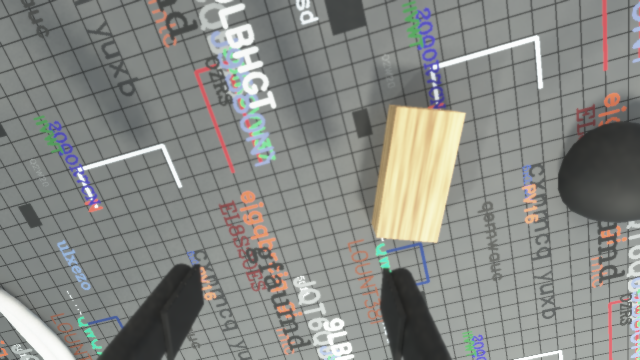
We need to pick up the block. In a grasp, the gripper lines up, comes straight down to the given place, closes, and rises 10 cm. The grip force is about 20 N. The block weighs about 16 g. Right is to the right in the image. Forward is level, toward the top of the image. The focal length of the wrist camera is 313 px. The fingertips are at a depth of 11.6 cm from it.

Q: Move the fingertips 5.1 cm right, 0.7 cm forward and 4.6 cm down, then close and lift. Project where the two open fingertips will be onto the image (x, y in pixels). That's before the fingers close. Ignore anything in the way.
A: (335, 217) and (466, 220)

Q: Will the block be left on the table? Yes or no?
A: No
